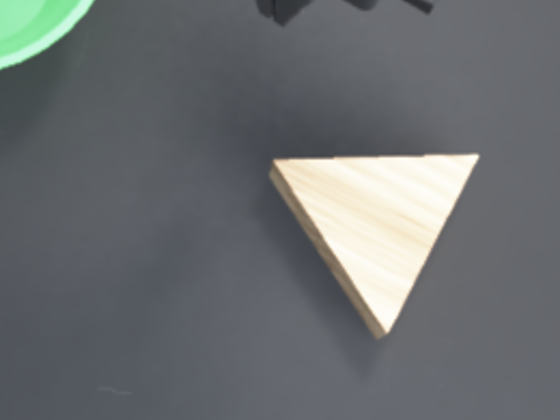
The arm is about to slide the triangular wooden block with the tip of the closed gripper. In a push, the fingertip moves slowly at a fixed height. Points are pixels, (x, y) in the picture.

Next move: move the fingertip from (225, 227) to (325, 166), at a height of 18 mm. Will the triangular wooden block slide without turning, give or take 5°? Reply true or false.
false
